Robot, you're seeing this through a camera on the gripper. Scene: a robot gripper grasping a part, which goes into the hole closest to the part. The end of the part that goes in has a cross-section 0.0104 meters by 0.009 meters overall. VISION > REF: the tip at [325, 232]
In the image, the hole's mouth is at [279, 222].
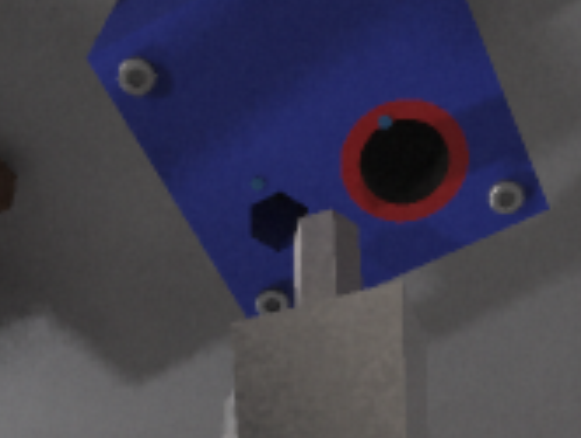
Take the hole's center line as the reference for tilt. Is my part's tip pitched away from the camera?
No.
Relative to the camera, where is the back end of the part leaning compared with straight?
Away from the camera
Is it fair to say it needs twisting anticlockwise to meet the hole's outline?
Yes
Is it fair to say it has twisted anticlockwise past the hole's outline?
No
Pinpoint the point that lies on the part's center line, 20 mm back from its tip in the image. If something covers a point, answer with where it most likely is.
[329, 331]
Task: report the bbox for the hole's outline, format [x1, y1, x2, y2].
[250, 192, 308, 250]
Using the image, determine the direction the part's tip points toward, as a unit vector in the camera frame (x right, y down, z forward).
[-0.01, -0.81, 0.59]
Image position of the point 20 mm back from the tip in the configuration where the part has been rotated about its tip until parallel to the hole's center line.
[330, 294]
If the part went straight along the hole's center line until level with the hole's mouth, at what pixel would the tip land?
[324, 213]
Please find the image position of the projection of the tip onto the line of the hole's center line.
[278, 240]
